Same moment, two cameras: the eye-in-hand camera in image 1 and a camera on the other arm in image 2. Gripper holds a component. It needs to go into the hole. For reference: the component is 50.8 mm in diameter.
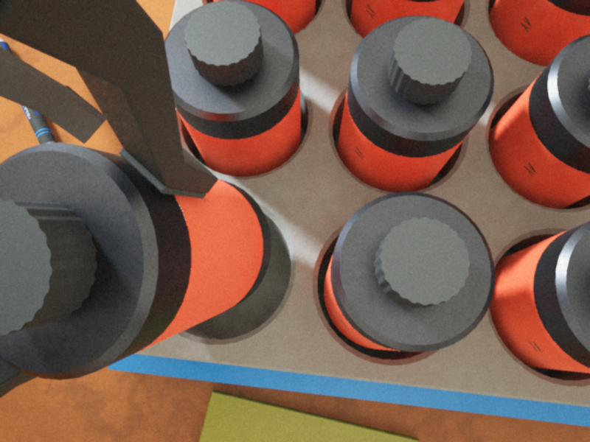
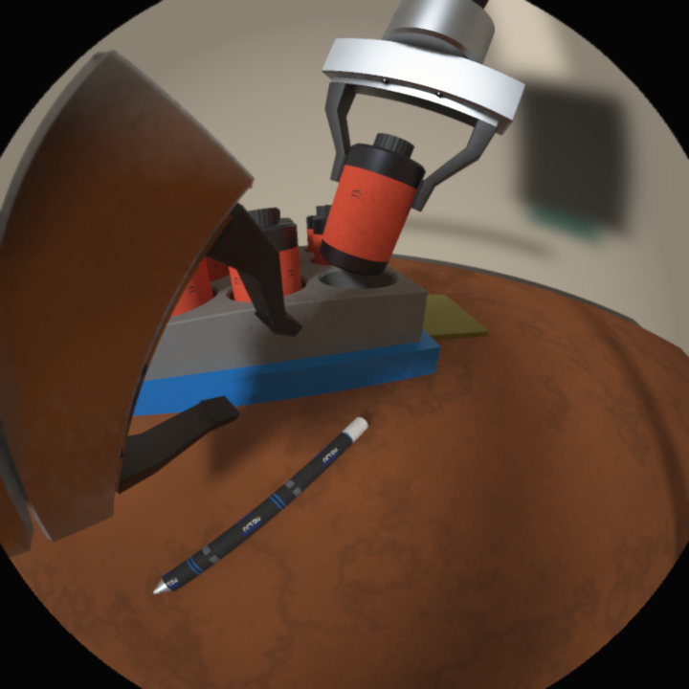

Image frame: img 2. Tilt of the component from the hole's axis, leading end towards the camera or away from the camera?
away
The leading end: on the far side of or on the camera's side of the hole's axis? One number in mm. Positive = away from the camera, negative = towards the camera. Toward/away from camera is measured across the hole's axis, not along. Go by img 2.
-4.0
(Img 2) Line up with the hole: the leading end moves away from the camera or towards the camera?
away
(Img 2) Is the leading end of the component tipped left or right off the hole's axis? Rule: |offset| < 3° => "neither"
left
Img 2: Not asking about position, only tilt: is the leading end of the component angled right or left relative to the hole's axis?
left
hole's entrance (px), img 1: (220, 266)
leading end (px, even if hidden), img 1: (210, 244)
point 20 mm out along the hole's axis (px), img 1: (210, 257)
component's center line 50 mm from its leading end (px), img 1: (134, 252)
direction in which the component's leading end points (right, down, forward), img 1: [0.23, 0.01, 0.97]
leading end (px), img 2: (351, 261)
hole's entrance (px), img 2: (358, 276)
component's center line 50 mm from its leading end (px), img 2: (374, 197)
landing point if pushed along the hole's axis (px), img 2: (351, 277)
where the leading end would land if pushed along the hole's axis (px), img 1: (216, 251)
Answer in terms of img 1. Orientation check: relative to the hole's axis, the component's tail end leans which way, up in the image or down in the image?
down
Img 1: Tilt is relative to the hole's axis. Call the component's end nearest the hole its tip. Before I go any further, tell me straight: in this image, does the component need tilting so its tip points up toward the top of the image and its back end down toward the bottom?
No
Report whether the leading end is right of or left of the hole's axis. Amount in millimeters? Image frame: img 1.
left, 1.8 mm
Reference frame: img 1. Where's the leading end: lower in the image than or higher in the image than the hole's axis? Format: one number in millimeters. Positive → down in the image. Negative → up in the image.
-6.3
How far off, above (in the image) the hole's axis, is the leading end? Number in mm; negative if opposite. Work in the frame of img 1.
6.3
